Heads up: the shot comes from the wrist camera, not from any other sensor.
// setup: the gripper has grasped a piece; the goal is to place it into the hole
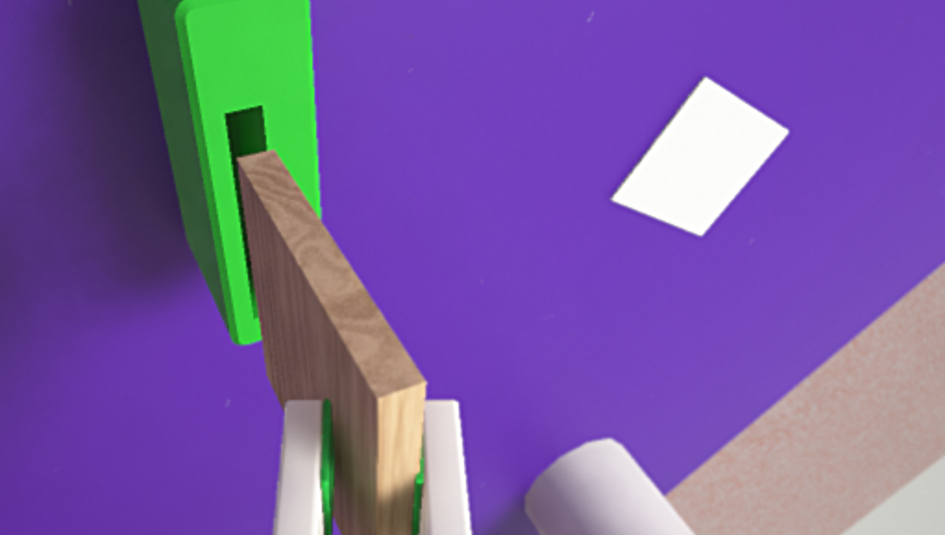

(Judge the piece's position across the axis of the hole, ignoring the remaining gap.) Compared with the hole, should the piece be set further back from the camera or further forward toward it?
Further back
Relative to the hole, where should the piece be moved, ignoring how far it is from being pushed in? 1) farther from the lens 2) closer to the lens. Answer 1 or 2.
1
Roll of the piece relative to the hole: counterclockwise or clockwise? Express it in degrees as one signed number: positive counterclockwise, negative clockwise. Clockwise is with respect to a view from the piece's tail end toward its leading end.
0.0
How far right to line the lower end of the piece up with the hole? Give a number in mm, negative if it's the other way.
3.1
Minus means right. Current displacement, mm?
3.1 mm
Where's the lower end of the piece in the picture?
(269, 275)
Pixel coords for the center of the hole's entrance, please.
(257, 223)
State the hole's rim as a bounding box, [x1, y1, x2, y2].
[224, 104, 284, 319]
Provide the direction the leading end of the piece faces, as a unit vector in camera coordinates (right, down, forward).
[-0.41, -0.63, 0.66]
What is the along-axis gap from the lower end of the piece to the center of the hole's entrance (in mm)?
25.2 mm
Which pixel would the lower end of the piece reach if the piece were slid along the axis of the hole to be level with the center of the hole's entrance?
(232, 205)
